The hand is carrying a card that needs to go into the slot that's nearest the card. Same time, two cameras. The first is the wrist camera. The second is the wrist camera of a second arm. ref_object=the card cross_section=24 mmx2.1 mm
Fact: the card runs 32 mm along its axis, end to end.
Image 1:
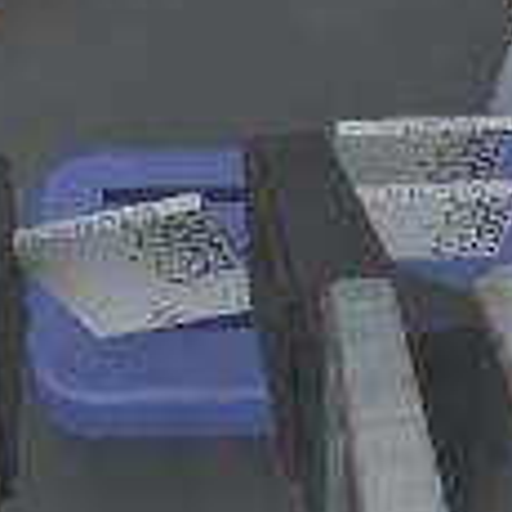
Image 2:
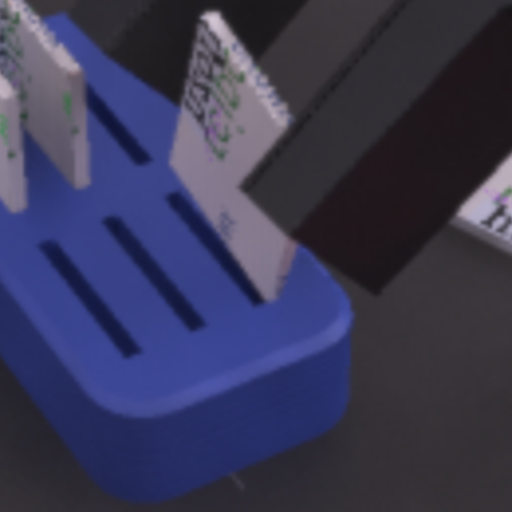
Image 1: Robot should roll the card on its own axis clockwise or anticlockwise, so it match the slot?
clockwise

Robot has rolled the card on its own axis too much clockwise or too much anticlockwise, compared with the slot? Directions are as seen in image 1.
anticlockwise

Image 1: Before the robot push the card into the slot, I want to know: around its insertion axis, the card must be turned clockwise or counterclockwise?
Clockwise

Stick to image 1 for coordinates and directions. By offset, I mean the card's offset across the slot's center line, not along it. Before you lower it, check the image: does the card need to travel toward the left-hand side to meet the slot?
No

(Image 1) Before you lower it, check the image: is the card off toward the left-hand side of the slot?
Yes

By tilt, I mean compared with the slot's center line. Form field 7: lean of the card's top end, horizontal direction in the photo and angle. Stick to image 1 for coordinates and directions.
Left, 17°
